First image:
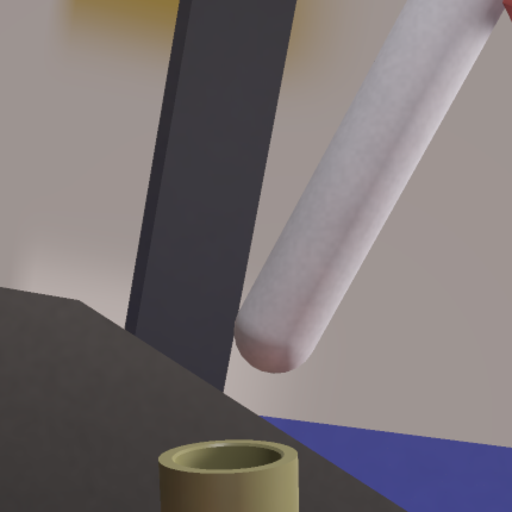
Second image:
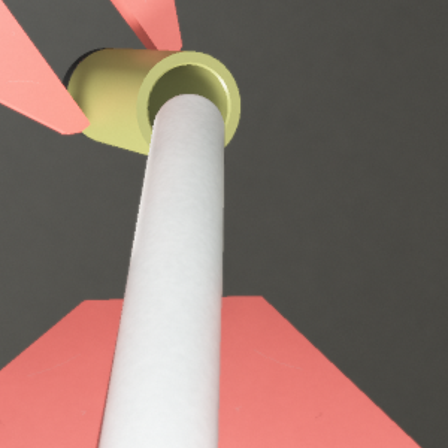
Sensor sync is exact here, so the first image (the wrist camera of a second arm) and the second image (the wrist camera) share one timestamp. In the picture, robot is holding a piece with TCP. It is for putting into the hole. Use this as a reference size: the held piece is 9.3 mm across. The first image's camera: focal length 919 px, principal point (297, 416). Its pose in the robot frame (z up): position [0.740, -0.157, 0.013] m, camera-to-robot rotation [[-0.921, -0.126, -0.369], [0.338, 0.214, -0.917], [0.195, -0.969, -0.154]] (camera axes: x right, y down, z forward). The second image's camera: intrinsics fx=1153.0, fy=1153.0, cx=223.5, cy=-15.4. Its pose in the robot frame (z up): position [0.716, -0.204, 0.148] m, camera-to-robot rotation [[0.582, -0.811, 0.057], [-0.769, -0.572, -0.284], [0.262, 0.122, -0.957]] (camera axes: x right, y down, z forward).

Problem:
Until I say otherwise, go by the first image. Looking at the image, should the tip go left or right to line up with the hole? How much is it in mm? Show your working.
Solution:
Tip at (256, 367), hole at (228, 455)
Gap along the axis ≈ 10.6 mm
Pushed straight in, it lands at (258, 459)
Its miss has a component of 30.3 px right
Scale that way ≈ 8.68 px/mm
Offset = 30.3 / 8.68 = 3.5 mm
Final answer: Left, 3.5 mm

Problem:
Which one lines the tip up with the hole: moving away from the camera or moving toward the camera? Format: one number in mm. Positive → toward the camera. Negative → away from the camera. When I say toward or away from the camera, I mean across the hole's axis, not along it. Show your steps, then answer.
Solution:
The first image: tip at (256, 367), hole at (228, 455)
The second image: tip at (190, 116), hole at (189, 107)
Let g be the gap along the axis, d the offset away from the first image's camera, and s the offset to the right in the first image
s ≈ 3.5 mm
In the first image it looks 9.7 mm out along the axis: 0.97 g + 0.24 d = 9.7
In the second image it looks 1.1 mm across the axis (down is positive): 0.65 d + 0.76 s = 1.1
Solving: g = 10.6 mm, d = -2.4 mm
Final answer: -2.4

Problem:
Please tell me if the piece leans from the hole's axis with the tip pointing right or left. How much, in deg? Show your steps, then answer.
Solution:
Tip at (256, 367)
30 mm back along its center line: (390, 123)
If it were straight, that would be at (247, 85)
The difference has a component of 141.6 px right
At about 9.38 px/mm, that's 141.6 / 9.38 = 15.1 mm
Its rear end leans asin(15.1 / 30) = 30° that way, so its tip points left
Final answer: Left, 30°
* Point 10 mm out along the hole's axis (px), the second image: (217, 112)
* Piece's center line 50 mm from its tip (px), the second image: (171, 324)
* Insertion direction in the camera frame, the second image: [-0.41, 0.04, 0.91]
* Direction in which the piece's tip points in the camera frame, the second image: [0.01, -0.27, 0.96]
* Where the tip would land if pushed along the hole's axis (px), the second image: (161, 111)
